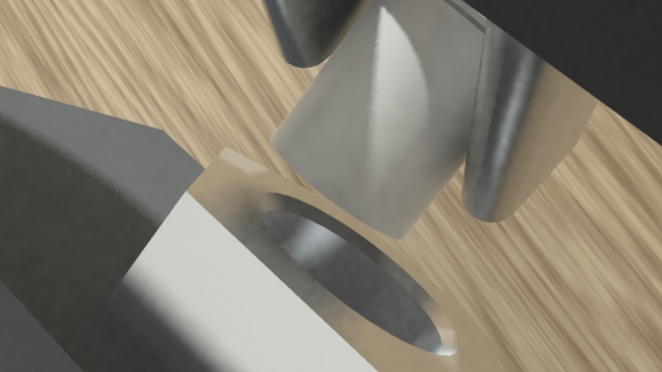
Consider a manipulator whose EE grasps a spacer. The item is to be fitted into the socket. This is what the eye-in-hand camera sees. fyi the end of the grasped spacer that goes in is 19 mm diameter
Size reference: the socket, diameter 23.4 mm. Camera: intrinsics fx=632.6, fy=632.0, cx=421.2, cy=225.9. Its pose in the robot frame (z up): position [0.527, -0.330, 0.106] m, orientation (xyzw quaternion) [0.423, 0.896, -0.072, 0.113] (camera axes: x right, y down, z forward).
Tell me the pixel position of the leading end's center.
(340, 187)
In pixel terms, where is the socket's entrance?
(363, 269)
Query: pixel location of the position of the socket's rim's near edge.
(348, 300)
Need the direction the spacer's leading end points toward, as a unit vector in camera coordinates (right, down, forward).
[-0.62, 0.77, 0.14]
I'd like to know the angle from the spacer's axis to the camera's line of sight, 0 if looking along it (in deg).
80
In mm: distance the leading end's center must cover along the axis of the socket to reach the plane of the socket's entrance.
4.1 mm
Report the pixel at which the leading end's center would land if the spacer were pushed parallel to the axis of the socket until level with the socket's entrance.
(318, 214)
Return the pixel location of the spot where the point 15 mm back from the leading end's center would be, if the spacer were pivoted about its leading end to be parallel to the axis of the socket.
(419, 82)
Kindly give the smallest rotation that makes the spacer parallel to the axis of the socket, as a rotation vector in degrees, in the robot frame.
[0, 0, 0]
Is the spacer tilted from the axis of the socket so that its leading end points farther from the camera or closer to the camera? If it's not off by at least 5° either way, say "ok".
ok
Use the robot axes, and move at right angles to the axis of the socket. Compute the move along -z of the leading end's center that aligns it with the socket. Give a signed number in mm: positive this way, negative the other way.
-5.0
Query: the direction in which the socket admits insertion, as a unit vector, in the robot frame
[1.00, 0.00, 0.00]
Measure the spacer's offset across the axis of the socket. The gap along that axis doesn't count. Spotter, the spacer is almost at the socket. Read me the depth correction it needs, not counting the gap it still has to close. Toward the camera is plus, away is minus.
+7.7 mm
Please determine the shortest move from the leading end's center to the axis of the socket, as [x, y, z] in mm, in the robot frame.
[0.0, 9.6, 5.0]
